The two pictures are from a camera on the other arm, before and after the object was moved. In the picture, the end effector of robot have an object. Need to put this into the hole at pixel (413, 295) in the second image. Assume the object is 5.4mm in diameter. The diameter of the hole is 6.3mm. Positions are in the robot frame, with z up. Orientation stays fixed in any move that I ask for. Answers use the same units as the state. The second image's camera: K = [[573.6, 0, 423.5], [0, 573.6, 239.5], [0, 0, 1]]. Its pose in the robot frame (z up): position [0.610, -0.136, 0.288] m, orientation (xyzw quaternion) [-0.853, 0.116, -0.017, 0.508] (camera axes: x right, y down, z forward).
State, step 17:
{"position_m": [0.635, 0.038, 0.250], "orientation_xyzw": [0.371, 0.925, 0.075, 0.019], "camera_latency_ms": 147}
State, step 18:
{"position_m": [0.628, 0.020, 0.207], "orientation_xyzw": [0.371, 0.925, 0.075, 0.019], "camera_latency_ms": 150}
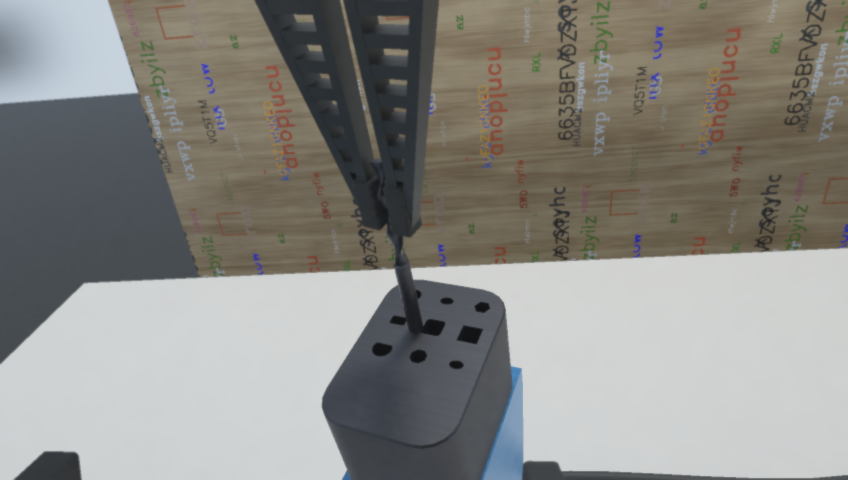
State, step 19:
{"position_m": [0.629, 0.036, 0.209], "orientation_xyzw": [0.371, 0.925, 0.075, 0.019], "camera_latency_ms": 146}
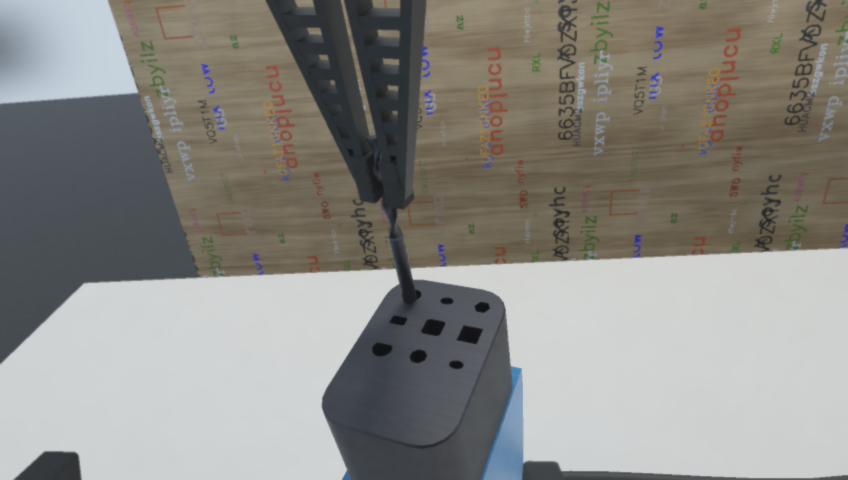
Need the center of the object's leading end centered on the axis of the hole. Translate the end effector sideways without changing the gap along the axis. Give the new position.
[0.631, 0.038, 0.209]
